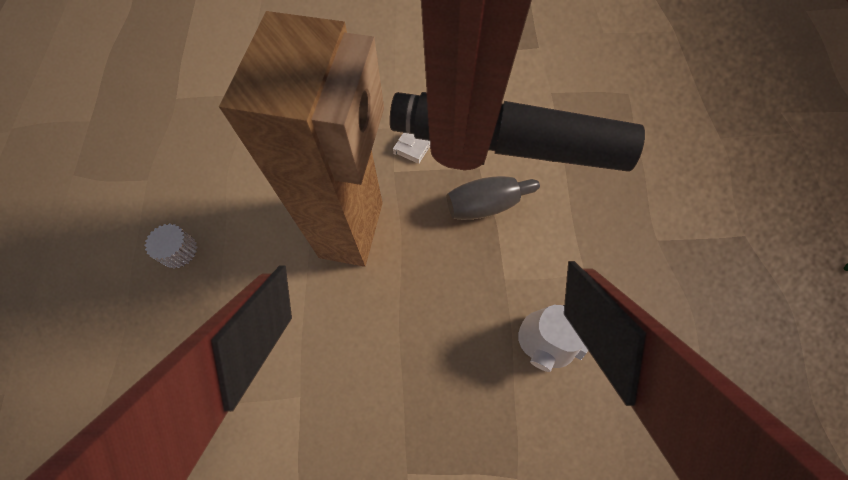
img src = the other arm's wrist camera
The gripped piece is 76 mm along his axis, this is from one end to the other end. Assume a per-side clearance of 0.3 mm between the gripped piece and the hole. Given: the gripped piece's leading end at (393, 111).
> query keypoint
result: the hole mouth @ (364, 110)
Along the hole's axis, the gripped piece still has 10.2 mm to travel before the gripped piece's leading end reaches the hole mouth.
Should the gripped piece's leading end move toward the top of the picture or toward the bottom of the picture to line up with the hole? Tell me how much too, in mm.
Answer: Down, 1.2 mm

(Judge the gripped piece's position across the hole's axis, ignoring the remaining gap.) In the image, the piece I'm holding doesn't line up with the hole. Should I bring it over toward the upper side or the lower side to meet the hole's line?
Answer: lower
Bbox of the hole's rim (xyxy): [359, 90, 370, 130]
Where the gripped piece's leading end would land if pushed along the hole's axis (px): (363, 106)

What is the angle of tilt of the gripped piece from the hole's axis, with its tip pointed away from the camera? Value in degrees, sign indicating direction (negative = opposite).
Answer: 0
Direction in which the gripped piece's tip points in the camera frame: [-0.98, -0.18, 0.09]

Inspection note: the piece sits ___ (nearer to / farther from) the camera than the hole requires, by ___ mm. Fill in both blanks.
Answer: Nearer to, 2.5 mm

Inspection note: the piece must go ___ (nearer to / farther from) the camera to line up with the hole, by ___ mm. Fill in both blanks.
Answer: Farther from, 2.5 mm
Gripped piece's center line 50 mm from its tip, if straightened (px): (550, 135)
